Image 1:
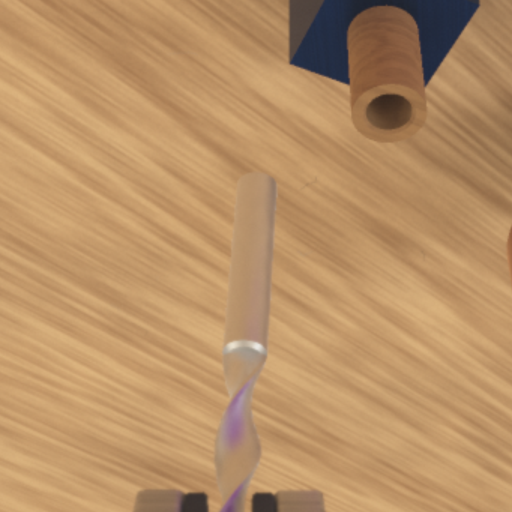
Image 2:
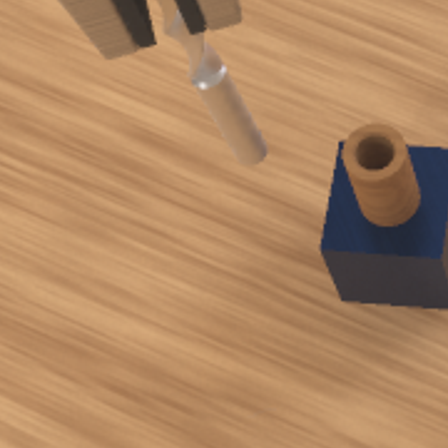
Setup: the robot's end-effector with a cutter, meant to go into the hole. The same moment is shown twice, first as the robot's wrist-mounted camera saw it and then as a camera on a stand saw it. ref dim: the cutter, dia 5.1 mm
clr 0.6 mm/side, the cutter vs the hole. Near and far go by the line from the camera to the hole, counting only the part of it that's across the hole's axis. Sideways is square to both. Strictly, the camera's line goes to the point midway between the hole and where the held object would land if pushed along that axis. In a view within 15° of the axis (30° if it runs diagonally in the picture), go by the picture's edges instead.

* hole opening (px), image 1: (389, 114)
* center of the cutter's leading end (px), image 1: (257, 183)
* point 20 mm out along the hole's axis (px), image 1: (398, 221)
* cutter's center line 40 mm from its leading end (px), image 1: (237, 455)
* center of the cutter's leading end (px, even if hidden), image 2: (252, 151)
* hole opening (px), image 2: (374, 151)
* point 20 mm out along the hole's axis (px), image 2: (354, 90)
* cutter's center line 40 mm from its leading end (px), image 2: (181, 26)
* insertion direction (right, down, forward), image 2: [0.04, 0.44, 0.90]
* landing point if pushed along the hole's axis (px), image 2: (268, 188)
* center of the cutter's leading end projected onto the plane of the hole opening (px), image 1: (258, 118)

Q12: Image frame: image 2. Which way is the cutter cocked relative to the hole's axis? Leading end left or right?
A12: right

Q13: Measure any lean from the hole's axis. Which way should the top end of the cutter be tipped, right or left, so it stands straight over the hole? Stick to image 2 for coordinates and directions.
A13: It should be tipped right.

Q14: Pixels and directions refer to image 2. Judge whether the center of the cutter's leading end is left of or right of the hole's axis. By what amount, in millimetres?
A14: left, 17.4 mm

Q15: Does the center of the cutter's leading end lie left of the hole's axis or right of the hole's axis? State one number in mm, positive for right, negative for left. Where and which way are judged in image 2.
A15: -17.4

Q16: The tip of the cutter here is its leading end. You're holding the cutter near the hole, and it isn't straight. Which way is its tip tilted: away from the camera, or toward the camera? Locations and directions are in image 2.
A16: away

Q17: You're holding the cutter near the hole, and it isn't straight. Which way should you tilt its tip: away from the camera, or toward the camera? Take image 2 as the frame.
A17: toward

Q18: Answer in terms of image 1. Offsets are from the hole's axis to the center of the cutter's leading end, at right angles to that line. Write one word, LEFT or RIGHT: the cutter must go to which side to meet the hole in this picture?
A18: RIGHT

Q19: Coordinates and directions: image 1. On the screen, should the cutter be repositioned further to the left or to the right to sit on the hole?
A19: It should be repositioned further to the right.
